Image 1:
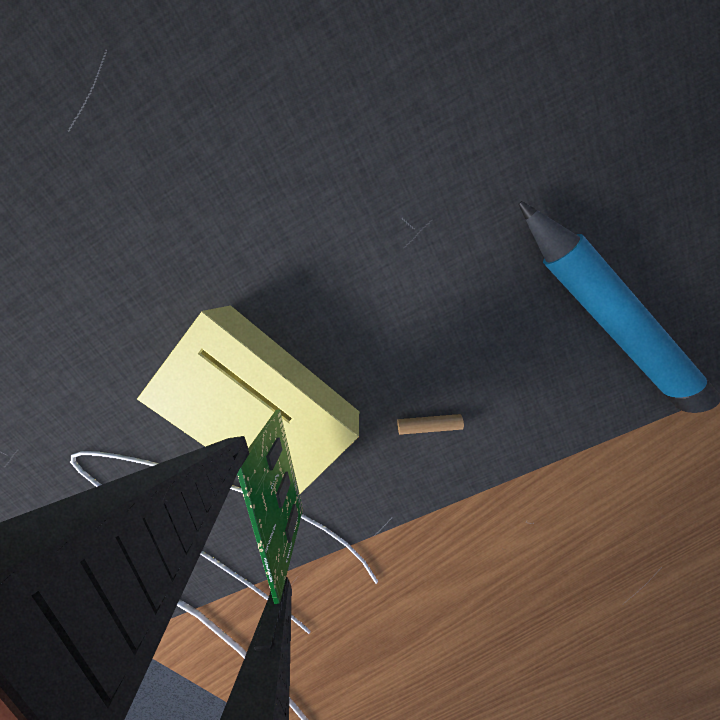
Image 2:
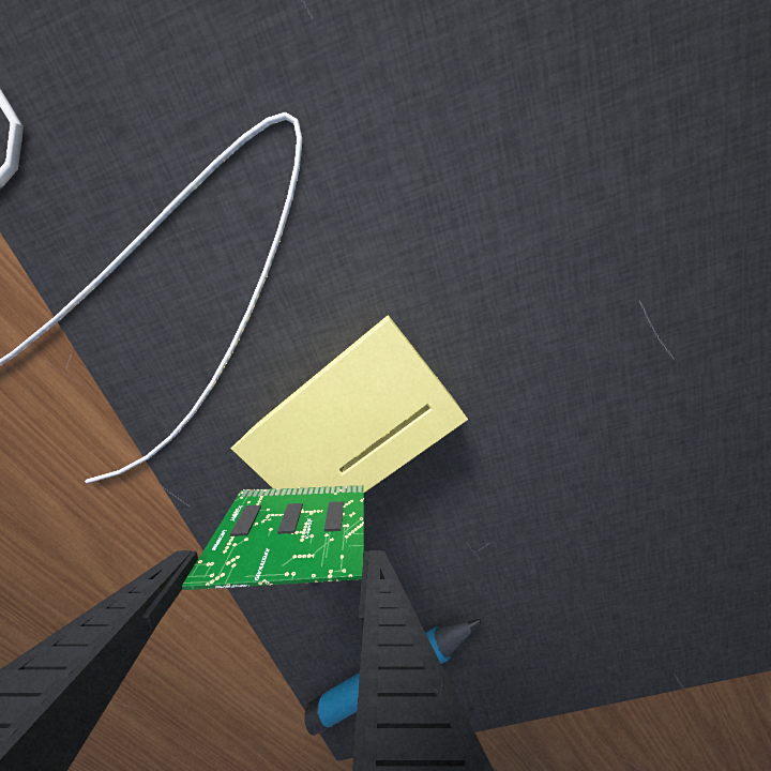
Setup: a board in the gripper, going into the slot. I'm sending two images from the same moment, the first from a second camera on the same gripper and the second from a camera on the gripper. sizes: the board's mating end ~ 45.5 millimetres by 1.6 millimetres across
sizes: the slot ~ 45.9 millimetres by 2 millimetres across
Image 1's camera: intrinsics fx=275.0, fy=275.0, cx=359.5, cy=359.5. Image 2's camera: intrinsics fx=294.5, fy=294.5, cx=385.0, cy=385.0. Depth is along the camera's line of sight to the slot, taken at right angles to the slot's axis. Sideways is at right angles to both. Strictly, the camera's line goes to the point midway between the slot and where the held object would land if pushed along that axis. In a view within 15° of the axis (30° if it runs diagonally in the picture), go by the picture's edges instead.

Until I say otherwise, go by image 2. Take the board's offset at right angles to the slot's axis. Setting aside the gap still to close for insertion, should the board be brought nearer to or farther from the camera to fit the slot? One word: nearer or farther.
nearer
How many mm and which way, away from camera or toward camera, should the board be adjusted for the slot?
21.3 mm toward the camera.
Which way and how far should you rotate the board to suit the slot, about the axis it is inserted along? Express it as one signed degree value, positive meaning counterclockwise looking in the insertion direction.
+39°
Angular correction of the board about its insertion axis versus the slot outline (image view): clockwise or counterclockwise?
counterclockwise
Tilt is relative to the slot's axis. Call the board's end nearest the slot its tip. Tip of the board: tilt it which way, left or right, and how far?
4° to the right
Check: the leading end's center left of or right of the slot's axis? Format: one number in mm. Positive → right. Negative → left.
-25.6
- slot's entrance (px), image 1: (247, 387)
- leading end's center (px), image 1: (290, 461)
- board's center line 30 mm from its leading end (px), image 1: (267, 518)
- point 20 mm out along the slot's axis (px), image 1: (225, 408)
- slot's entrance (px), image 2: (383, 440)
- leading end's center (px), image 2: (303, 489)
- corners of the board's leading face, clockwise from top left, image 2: (242, 489), (362, 484), (362, 488), (242, 493)
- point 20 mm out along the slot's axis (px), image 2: (382, 468)
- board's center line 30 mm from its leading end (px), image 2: (282, 557)
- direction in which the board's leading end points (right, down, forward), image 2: [-0.07, -0.31, 0.95]
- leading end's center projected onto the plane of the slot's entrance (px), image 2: (310, 472)
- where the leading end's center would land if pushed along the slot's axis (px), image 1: (296, 444)
